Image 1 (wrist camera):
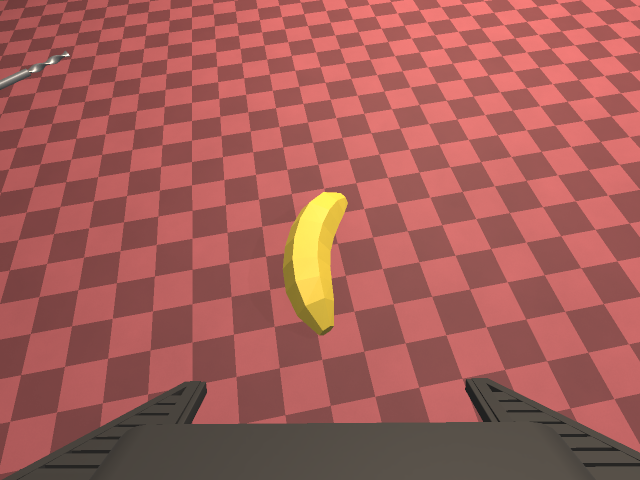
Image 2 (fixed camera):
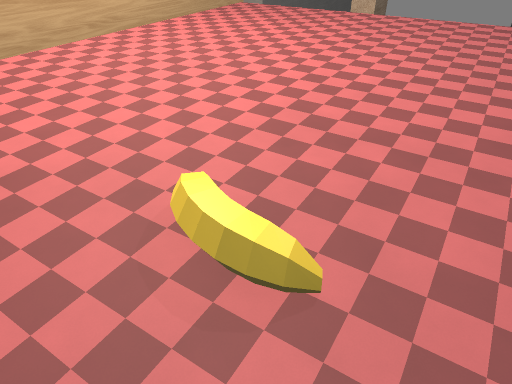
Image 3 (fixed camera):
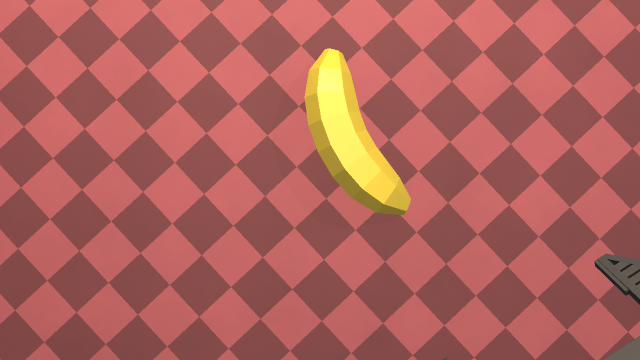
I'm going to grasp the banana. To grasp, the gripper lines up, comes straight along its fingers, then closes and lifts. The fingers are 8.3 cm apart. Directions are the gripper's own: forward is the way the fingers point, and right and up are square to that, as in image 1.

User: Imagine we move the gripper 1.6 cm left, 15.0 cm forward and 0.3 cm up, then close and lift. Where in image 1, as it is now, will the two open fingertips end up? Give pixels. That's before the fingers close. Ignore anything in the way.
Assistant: (252, 254) and (367, 251)

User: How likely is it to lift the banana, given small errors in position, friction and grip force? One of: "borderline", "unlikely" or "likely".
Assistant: borderline
